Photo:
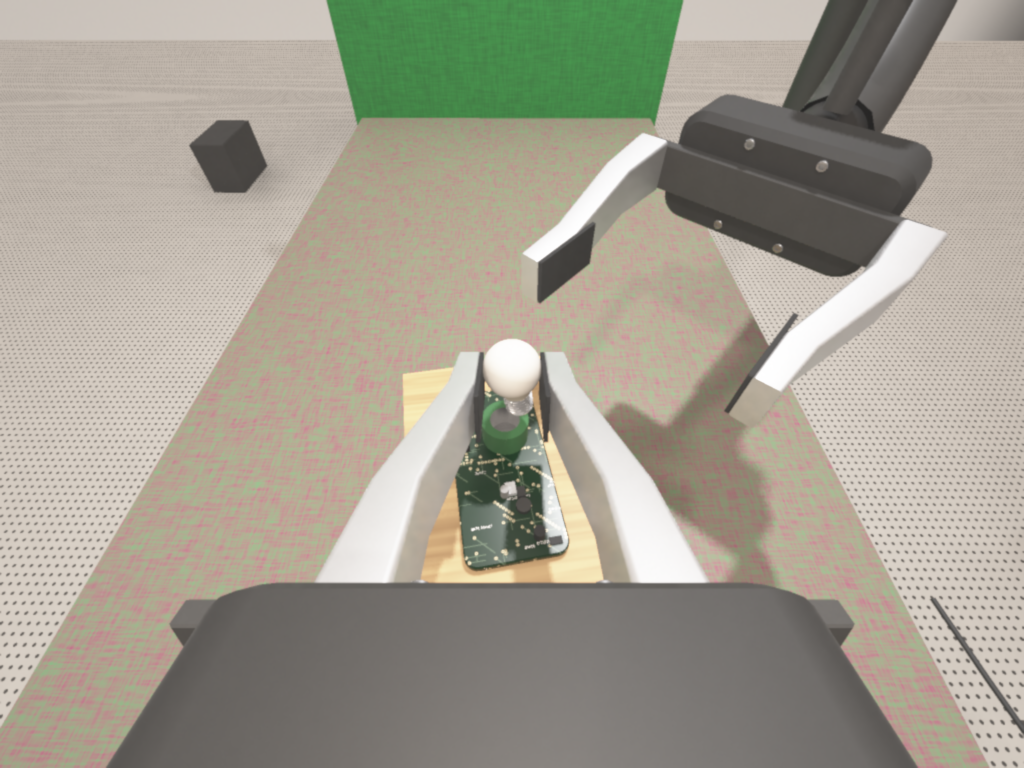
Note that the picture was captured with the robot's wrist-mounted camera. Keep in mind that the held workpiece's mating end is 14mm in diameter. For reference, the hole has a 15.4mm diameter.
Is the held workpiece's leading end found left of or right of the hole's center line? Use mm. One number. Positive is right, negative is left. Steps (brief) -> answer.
Lower end at (519, 404), hole at (504, 419)
Gap along the axis ≈ 11.6 mm
Pushed straight in, it lands at (519, 418)
Its miss has a component of 14.3 px right
Scale that way ≈ 1.93 px/mm
Offset = 14.3 / 1.93 = 7.4 mm
Answer: 7.4
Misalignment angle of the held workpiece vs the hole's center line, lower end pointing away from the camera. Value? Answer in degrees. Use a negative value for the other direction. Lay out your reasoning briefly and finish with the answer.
Lower end at (519, 404)
30 mm back along its center line: (512, 368)
If it were straight, that would be at (520, 364)
The difference has a component of 4.4 px toward the camera
At about 1.67 px/mm, that's 4.4 / 1.67 = 2.6 mm
Its rear end leans asin(2.6 / 30) = 5° that way, so its lower end points away from the camera
Answer: 5
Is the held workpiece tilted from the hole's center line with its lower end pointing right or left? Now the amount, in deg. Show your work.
Lower end at (519, 404)
30 mm back along its center line: (512, 368)
If it were straight, that would be at (520, 364)
The difference has a component of 8.4 px left
At about 2.25 px/mm, that's 8.4 / 2.25 = 3.7 mm
Its rear end leans asin(3.7 / 30) = 7° that way, so its lower end points right
Answer: 7 degrees right
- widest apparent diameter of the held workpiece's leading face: 27 px
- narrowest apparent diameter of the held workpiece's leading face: 23 px
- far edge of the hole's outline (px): (505, 407)
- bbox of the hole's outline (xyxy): [490, 407, 519, 431]
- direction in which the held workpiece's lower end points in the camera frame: [0.12, 0.57, 0.82]
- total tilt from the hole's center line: 9 degrees
